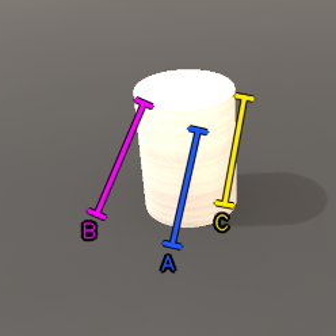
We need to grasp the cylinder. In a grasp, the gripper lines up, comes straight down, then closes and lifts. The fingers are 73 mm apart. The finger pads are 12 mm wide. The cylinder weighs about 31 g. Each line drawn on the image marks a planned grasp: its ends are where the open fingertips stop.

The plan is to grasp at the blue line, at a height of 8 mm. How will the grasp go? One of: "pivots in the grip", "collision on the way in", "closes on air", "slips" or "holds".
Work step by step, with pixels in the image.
Open fingertips: [172, 245] and [198, 130]
Way in: clear.
The fingers overlap it by 35 mm from their tips.
Width at the pads: 31 mm
Once gripped, the pads press on it head-on.
Weight: about 31 g
Center of mass: [188, 147], 1 mm horizontally from the middle of where it's gripped
The pads can hold that.
Answer: holds
